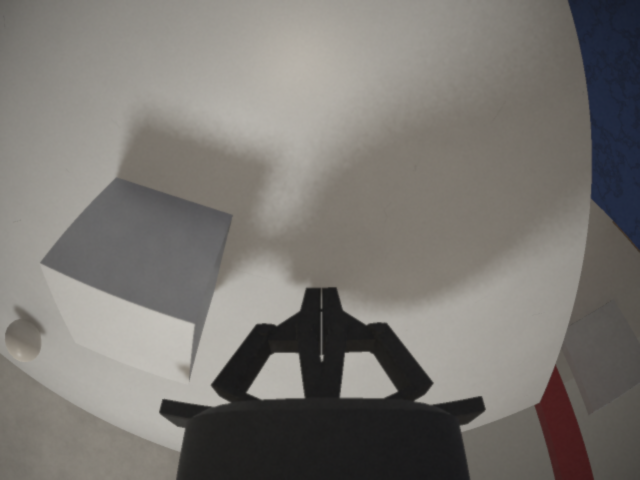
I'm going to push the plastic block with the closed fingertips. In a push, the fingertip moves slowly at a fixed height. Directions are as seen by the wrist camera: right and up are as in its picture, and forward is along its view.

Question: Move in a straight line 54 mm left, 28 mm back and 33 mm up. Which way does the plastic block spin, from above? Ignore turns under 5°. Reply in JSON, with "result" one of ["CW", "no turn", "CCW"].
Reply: {"result": "CCW"}

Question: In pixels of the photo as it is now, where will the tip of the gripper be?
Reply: [171, 212]

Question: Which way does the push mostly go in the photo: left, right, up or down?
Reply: left

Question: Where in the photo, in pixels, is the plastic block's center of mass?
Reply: [144, 282]
